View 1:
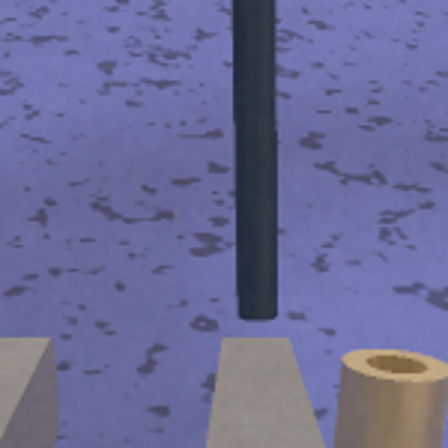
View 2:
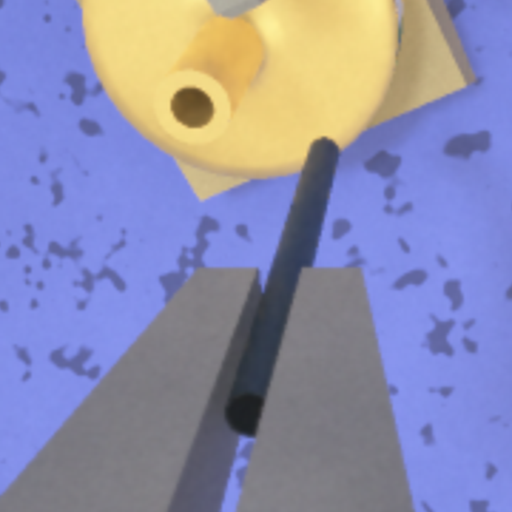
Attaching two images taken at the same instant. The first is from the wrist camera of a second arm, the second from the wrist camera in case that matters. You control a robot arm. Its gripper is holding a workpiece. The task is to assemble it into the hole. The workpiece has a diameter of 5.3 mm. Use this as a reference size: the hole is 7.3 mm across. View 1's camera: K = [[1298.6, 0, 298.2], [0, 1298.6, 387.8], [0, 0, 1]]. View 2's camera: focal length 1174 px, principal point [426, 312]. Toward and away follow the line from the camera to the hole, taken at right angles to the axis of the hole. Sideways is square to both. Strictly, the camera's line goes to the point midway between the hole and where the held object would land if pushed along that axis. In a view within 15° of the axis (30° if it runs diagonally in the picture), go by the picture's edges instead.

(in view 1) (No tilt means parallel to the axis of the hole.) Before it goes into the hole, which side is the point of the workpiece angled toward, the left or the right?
It's angled toward the right.

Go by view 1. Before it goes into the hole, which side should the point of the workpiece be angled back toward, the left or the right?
It should be angled back toward the left.

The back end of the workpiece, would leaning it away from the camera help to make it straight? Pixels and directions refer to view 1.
Yes

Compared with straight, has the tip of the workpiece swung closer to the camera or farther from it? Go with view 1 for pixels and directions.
farther

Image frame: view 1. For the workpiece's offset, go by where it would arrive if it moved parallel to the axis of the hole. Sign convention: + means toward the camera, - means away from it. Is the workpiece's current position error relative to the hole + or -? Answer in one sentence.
The error is -.

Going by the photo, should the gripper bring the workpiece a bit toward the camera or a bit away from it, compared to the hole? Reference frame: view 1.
A bit toward the camera, 14.7 mm.

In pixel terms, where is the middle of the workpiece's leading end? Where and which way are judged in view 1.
[257, 315]

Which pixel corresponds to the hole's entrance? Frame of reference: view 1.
[396, 364]

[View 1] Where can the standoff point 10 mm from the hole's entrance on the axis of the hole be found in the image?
[407, 281]

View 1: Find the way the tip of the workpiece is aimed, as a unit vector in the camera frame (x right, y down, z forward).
[0.00, 0.93, 0.37]

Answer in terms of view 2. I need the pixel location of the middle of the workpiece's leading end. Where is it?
[324, 152]

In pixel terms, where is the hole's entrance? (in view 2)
[192, 107]

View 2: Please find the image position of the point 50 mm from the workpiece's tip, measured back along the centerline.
[293, 262]

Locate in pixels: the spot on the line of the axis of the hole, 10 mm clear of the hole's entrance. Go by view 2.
[178, 130]

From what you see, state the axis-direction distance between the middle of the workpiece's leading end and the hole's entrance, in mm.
0.5 mm

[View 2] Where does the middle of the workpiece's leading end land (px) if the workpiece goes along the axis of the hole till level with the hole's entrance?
[324, 151]

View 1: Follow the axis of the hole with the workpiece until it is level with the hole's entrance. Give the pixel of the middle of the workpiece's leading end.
[257, 318]
